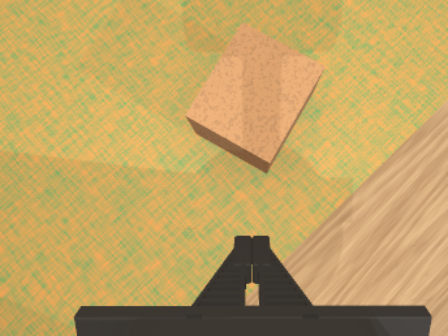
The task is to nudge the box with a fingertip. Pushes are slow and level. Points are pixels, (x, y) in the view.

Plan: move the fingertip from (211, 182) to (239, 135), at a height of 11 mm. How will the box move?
It slides along with almost no turn.
